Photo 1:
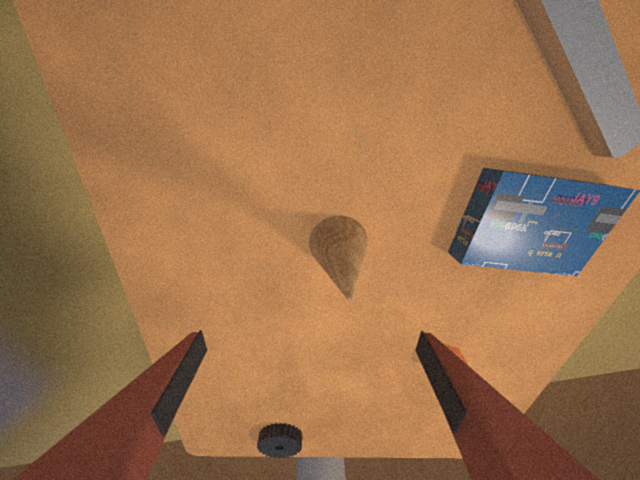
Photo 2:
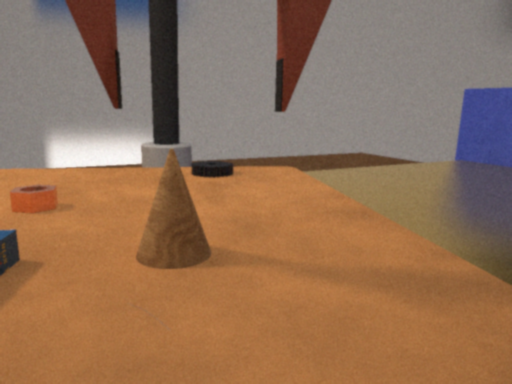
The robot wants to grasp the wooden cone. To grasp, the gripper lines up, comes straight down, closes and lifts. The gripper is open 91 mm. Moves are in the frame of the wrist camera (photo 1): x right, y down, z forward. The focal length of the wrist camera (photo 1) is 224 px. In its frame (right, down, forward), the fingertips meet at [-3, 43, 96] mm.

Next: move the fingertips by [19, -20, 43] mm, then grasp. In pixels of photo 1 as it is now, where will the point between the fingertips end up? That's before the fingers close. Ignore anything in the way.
[345, 277]

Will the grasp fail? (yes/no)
no

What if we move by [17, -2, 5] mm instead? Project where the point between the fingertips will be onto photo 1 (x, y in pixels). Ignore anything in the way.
[350, 330]

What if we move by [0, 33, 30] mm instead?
[314, 376]

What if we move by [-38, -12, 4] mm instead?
[226, 309]

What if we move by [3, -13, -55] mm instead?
[318, 406]

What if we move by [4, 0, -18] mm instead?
[323, 363]

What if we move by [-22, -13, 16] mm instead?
[269, 300]

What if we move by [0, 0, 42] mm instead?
[314, 309]
